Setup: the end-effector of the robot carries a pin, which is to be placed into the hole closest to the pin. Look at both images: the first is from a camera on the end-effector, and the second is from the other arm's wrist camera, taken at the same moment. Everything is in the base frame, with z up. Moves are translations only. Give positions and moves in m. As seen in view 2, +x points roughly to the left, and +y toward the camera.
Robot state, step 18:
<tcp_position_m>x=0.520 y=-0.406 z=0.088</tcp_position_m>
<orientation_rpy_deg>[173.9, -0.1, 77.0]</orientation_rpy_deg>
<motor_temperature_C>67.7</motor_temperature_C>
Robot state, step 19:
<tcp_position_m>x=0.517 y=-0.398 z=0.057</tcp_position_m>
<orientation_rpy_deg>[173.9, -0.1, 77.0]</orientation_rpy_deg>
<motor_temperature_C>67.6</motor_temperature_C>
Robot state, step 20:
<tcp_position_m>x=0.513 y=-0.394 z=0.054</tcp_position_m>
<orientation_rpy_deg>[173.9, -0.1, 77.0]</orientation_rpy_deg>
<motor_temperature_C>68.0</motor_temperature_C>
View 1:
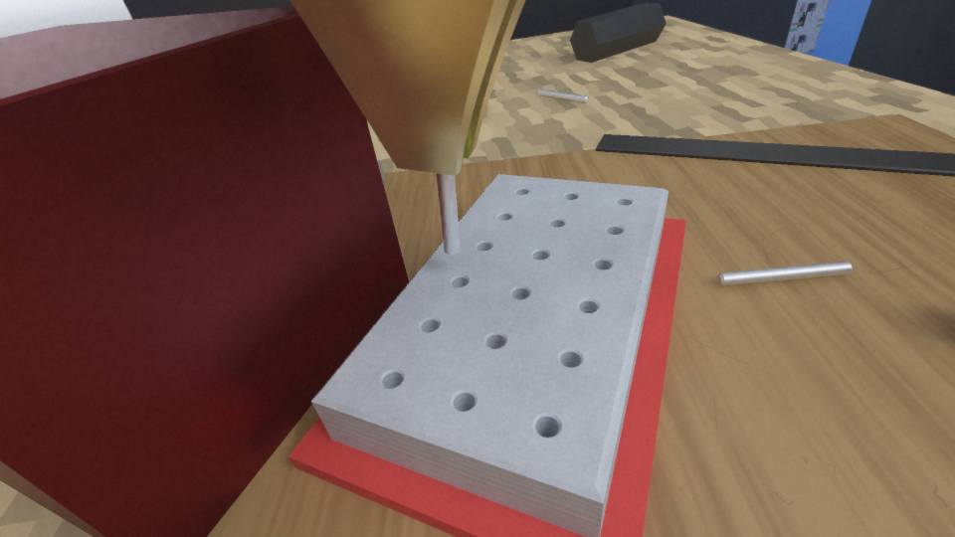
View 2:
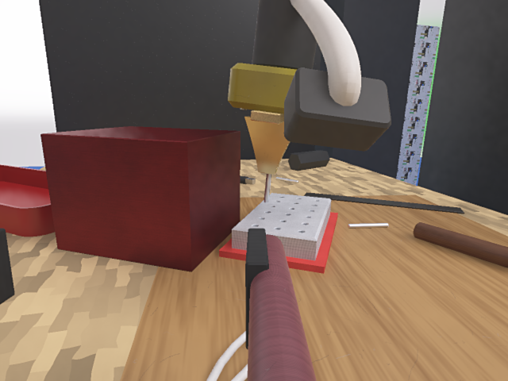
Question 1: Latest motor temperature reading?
68.0 C
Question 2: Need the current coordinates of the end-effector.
x=0.513 y=-0.394 z=0.054
